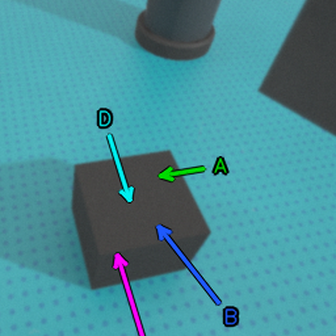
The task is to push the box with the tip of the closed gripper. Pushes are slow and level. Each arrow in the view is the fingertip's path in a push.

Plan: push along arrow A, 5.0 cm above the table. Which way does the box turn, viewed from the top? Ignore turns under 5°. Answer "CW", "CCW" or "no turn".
CCW
